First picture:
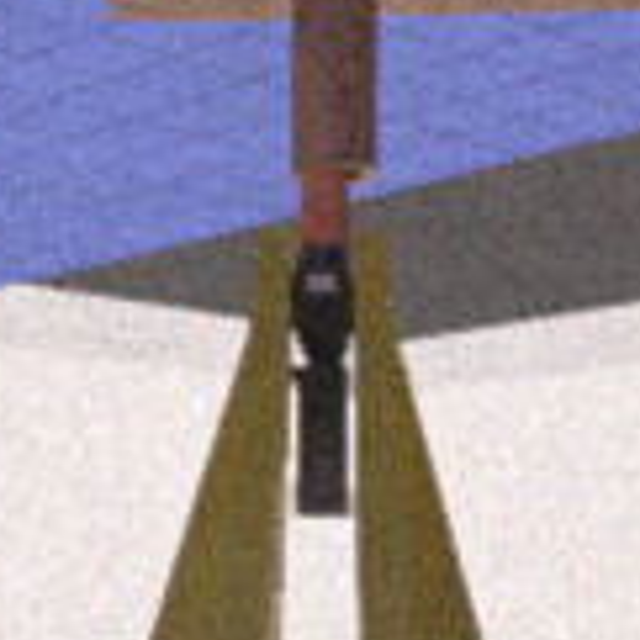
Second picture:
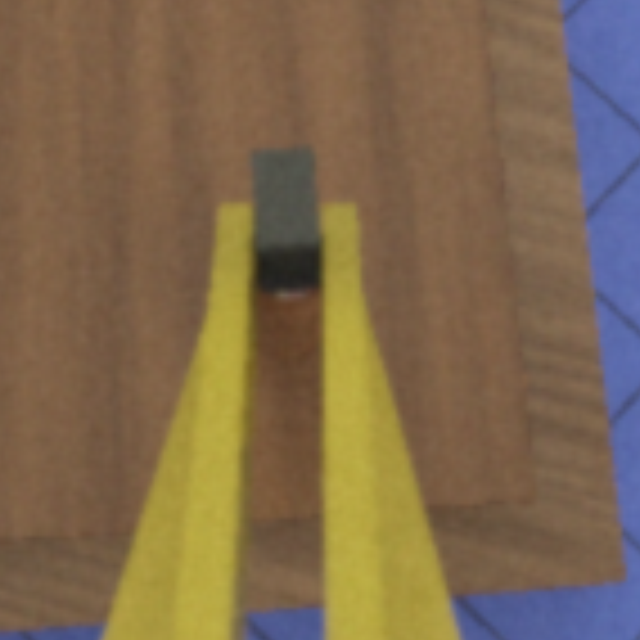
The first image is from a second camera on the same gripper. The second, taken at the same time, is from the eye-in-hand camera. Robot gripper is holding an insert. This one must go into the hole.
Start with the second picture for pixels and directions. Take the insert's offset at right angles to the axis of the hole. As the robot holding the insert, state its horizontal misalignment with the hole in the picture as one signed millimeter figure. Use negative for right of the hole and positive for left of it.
-1.0 mm
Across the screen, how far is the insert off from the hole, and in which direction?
1.0 mm to the right
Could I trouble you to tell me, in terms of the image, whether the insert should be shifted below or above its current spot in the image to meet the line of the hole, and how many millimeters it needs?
Above, 0.8 mm
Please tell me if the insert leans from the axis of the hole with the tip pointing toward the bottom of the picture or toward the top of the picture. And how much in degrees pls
0°
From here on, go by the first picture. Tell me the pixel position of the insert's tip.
(324, 175)
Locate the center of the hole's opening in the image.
(334, 175)
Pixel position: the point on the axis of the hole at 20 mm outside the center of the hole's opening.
(333, 369)
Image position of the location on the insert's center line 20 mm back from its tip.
(323, 370)
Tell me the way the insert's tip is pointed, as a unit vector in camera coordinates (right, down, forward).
[0.00, -0.97, 0.26]
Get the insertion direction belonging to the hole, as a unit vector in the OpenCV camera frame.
[0.00, -0.97, 0.26]
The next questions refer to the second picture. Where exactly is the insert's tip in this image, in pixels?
(290, 272)
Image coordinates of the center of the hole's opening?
(279, 264)
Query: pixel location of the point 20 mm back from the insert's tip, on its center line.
(287, 231)
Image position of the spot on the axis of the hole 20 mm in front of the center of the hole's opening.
(276, 222)
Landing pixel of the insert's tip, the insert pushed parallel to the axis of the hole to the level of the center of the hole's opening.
(290, 273)
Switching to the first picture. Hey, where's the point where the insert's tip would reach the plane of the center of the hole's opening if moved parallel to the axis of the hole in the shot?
(324, 173)
